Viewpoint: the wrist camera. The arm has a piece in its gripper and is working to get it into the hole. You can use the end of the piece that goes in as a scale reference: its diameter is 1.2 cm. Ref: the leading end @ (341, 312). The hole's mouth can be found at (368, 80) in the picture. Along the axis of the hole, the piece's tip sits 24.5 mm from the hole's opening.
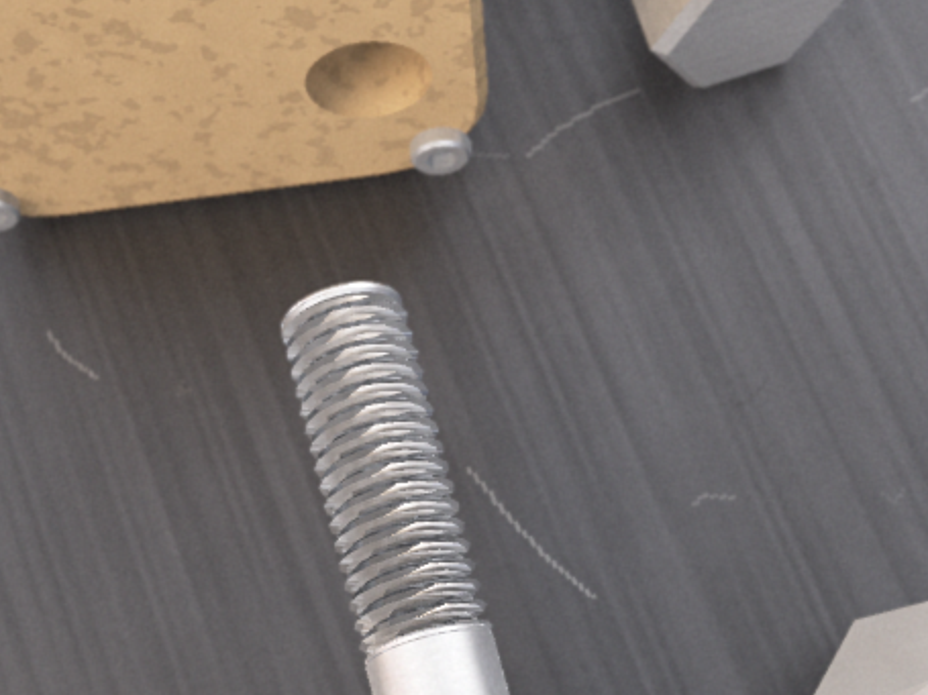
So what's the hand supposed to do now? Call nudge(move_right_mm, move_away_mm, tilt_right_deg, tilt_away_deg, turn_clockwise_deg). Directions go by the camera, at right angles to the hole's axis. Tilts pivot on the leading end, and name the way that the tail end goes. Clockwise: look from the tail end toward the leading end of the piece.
nudge(4.6, 1.1, -9, 1, 0)
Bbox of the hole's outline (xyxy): [304, 41, 432, 117]
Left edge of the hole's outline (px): (305, 86)
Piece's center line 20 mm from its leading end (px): (392, 510)
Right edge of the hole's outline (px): (432, 75)
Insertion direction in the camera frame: [-0.09, -0.97, 0.21]
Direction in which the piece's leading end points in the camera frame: [-0.24, -0.95, 0.21]
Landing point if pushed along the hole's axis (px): (320, 78)
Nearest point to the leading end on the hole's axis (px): (390, 313)
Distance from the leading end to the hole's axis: 5 mm
